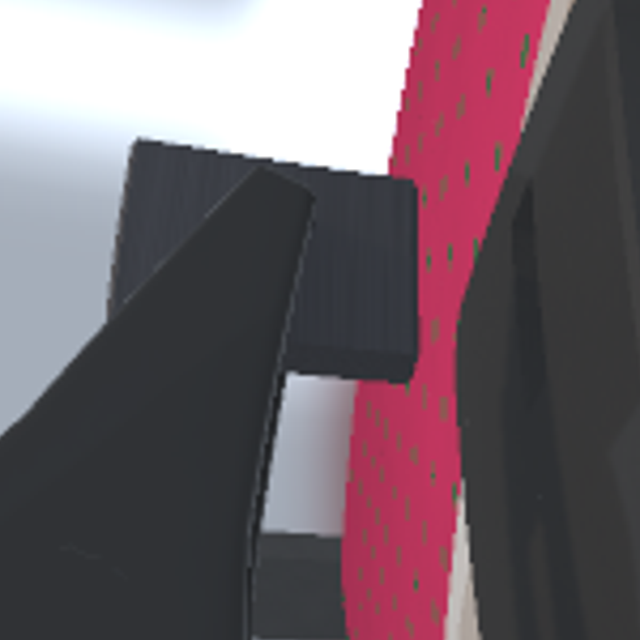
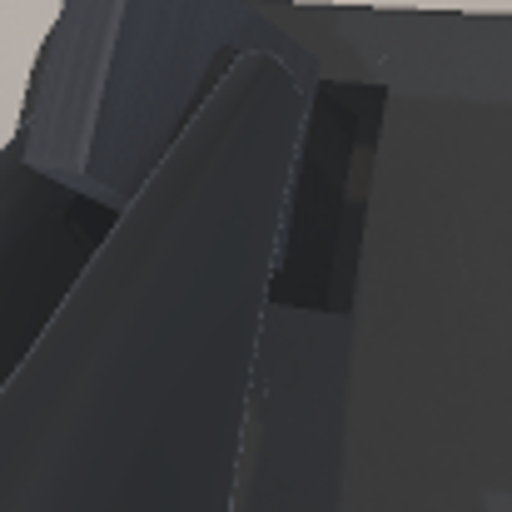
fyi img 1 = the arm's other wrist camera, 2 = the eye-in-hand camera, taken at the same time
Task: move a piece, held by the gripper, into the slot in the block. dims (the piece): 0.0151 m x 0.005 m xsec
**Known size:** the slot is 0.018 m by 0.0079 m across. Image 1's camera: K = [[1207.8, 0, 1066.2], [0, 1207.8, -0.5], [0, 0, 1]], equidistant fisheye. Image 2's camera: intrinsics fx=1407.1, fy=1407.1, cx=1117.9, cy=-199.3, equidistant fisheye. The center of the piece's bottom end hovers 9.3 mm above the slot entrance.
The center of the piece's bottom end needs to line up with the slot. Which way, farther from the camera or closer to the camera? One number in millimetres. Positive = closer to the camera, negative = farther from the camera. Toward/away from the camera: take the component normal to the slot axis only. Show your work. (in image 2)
Image 2: leading end at (275, 162), slot at (325, 193)
Image 1: leading end at (414, 280), slot at (526, 295)
Let g be the gap along the axis, d the offset away from image 2's camera, and s the offset downward in image 2
s ≈ -0.1 mm
In image 2 it looks 4.1 mm out along the axis: 0.56 g + 0.83 d = 4.1
In image 1 it looks 8.8 mm out along the axis: 0.98 g + 0.21 d - 0.04 s = 8.8
Solving: g = 9.3 mm, d = -1.3 mm
Final answer: -1.3
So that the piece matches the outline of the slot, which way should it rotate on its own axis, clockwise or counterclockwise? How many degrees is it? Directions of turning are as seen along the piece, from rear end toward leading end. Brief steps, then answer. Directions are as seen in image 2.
Across its leading end, its midline runs from (258, 260) to (294, 68)
Matched to the slot, that would run from (258, 260) to (294, 68)
So it's rolled about 0°
Final answer: 0 degrees
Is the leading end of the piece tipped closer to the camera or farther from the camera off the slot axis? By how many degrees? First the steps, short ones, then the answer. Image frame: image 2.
Leading end at (275, 162)
20 mm back along its center line: (109, 58)
If it were straight, that would be at (108, 57)
The difference has a component of 1.3 px closer to the camera
At about 12.04 px/mm, that's 1.3 / 12.04 = 0.1 mm
Its rear end leans asin(0.1 / 20) = 0° that way
Final answer: 0 degrees
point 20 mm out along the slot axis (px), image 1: (277, 269)
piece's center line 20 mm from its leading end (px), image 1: (158, 247)
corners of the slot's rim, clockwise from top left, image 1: (531, 173), (547, 376), (525, 420), (510, 226)
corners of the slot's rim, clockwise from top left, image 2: (305, 78), (389, 85), (350, 316), (263, 302)
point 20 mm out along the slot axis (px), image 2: (178, 105)
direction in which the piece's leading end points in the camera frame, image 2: [-0.01, 0.50, 0.86]
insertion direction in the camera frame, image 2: [0.00, 0.51, 0.86]
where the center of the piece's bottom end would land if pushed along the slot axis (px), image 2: (338, 199)
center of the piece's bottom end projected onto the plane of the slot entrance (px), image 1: (530, 291)
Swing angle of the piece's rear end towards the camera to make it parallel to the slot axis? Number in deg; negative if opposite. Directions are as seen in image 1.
0
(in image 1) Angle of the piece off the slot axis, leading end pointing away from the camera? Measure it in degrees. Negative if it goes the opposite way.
0
